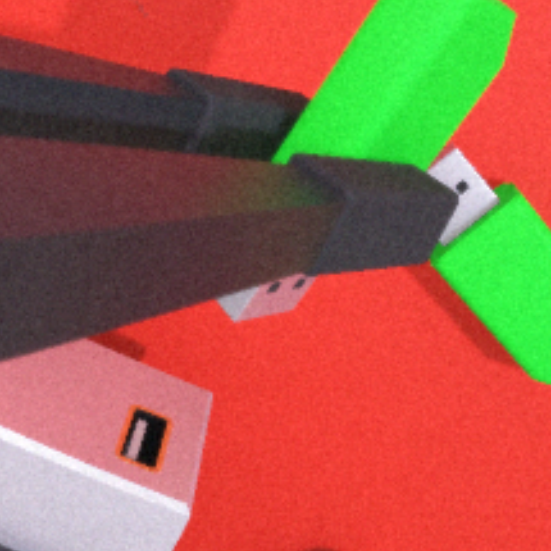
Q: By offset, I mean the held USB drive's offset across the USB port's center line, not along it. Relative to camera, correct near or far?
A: Far

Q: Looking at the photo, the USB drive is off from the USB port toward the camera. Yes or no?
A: Yes

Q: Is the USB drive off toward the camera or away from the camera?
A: toward the camera

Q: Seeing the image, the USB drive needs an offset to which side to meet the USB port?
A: The left

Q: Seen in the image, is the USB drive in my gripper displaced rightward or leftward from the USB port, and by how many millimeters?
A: Rightward, 5.6 mm

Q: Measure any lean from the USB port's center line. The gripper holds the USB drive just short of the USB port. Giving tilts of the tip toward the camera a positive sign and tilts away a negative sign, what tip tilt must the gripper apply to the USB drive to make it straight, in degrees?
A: +8°

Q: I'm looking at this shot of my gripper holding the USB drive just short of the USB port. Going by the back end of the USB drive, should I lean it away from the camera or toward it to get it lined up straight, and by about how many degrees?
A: Away from the camera, 8°

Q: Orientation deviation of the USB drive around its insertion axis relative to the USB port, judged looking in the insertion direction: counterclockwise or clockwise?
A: clockwise

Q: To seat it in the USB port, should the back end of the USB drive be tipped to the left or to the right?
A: left

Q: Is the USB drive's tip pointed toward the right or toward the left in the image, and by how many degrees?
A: Toward the left, 8°

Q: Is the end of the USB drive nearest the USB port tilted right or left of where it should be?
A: left
